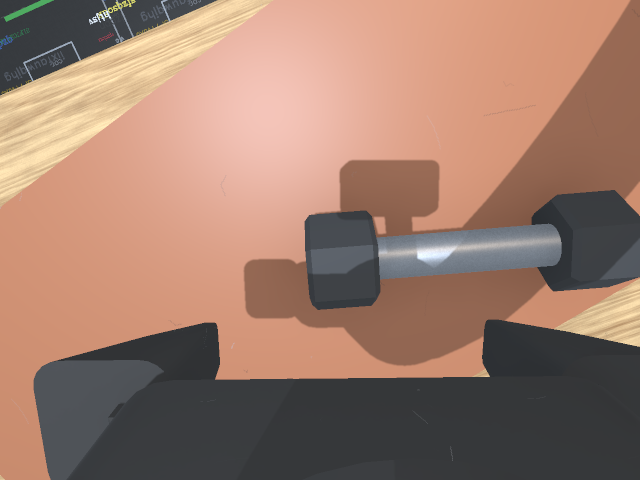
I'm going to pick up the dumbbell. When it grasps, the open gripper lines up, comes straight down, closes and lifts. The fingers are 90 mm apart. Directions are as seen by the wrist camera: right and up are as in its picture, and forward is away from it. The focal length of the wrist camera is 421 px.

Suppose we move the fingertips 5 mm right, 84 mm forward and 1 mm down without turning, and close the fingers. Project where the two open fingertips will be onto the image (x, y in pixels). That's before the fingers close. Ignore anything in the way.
(264, 307) and (431, 305)

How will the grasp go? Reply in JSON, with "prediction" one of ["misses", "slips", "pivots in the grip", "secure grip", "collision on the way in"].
{"prediction": "slips"}

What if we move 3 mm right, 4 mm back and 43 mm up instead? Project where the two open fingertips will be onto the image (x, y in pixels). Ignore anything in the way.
(223, 218) and (496, 215)

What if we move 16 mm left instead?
(172, 344) and (437, 341)

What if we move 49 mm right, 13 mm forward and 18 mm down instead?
(358, 383) and (601, 381)

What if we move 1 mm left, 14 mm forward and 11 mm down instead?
(225, 365) and (465, 362)
